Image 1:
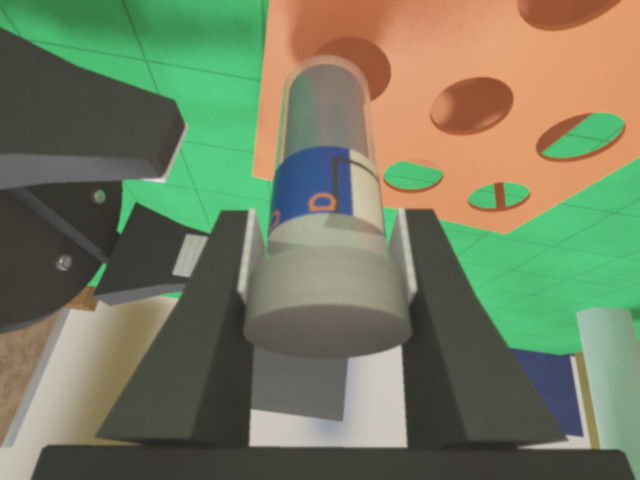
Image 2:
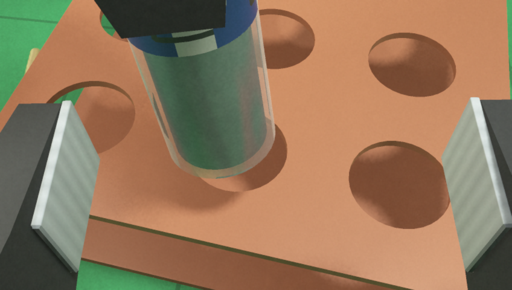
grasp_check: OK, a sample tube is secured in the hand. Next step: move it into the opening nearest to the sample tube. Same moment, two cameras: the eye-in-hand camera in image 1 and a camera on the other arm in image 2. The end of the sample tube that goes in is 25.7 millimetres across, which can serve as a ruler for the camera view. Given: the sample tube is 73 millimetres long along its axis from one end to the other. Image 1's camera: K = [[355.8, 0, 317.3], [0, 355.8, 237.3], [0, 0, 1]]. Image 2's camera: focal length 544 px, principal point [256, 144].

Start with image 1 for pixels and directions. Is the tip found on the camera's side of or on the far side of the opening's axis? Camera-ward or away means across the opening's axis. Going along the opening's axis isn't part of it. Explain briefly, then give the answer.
Image 1: tip at [325, 95], opening at [349, 75]
Image 2: tip at [222, 138], opening at [238, 148]
Let g be the gap along the axis, d the offset away from image 1's camera, and s the offset to the right in image 1
s ≈ -6.6 mm
In image 1 it looks 6.1 mm out along the axis: 0.64 g + 0.76 d + 0.03 s = 6.1
In image 2 it looks -3.8 mm across the axis (right is positive): 1.0 d + 0.1 s = -3.8
Solving: g = 13.6 mm, d = -3.1 mm
Final answer: camera's side
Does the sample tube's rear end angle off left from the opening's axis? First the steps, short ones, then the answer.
Tip at [325, 95]
50 mm back along its center line: [326, 235]
If it were straight, that would be at [301, 248]
The difference has a component of 22.9 px right
At about 4.36 px/mm, that's 22.9 / 4.36 = 5.3 mm
Its rear end leans asin(5.3 / 50) = 6° that way, so its tip points left
Final answer: no
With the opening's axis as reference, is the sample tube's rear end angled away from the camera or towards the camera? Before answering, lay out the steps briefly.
If it were straight, the sample tube would be seen about 43° from end-on
It's seen about 35° from end-on
Its rear end leans 43 - 35 = 8° towards the camera, so its tip points away from the camera
Final answer: towards
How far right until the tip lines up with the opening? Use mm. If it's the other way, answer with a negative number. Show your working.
Tip at [325, 95], opening at [349, 75]
Gap along the axis ≈ 13.5 mm
Pushed straight in, it lands at [330, 63]
Its miss has a component of 20.6 px left
Scale that way ≈ 3.15 px/mm
Offset = 20.6 / 3.15 = 6.5 mm
Final answer: 6.5
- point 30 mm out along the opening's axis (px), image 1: [340, 149]
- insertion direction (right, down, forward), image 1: [0.12, -0.90, 0.42]
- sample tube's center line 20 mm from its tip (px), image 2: [206, 75]
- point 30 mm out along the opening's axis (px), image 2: [237, 72]
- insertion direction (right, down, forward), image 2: [-0.02, 0.57, 0.82]
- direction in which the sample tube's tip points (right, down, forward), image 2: [0.12, 0.65, 0.75]
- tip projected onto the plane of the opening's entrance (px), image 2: [223, 168]
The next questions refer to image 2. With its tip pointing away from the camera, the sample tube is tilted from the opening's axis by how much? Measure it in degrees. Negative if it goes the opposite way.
-7
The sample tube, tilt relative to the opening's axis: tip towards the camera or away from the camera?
towards
